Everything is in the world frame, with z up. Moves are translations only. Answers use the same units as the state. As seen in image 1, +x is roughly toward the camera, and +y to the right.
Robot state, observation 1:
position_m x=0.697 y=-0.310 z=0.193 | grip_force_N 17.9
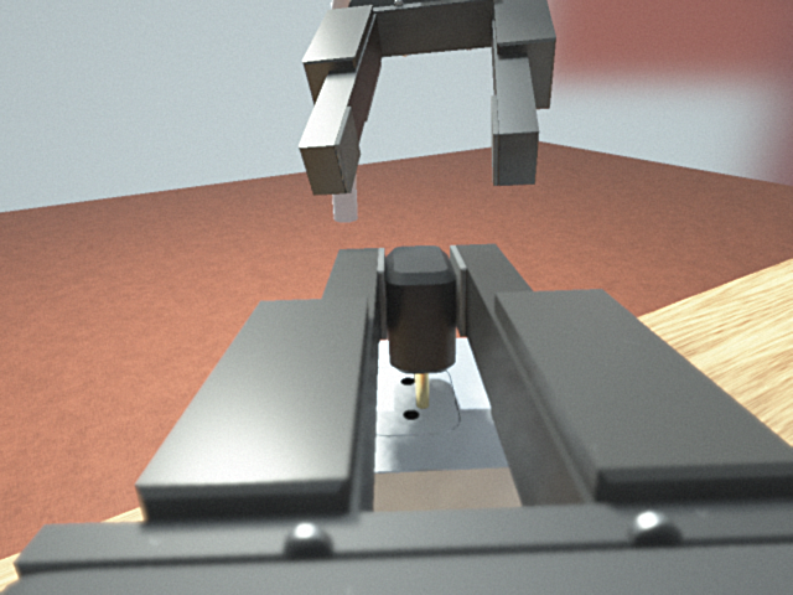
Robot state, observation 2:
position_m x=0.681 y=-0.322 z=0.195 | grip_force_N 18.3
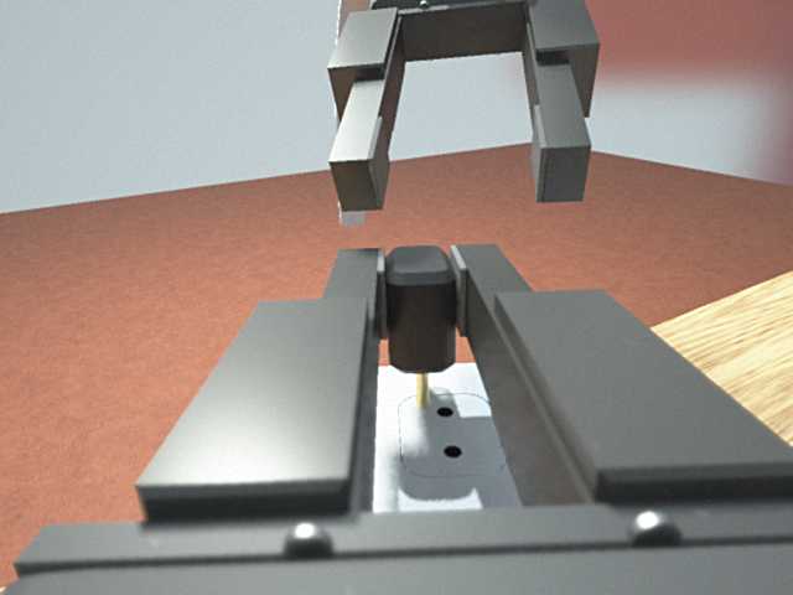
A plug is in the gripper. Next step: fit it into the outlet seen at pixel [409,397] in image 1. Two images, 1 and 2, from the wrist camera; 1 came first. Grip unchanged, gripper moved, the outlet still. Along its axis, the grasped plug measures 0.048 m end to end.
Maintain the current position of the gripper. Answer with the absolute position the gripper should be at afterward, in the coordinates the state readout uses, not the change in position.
x=0.681 y=-0.322 z=0.195
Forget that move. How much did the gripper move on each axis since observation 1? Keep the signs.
x=-0.016 y=-0.012 z=0.002
